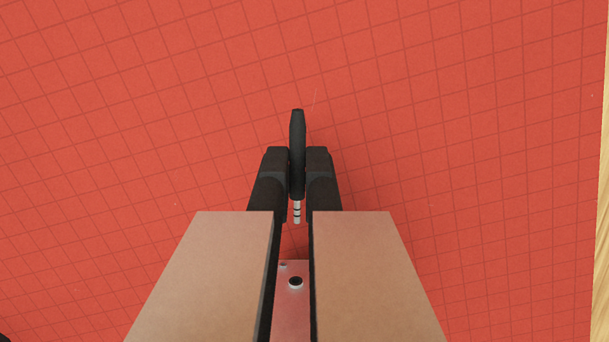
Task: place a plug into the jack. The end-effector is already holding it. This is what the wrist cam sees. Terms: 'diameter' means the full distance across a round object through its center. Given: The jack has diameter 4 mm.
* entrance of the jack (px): [295, 280]
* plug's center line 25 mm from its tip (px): [297, 175]
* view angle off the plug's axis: 56.1°
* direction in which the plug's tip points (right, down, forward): [-0.02, 0.91, 0.42]
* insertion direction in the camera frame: [0.00, 0.93, 0.38]
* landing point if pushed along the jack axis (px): [297, 281]
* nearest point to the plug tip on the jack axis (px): [295, 222]

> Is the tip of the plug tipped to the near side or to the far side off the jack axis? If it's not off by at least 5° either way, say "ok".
ok
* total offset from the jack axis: 0.0012 m
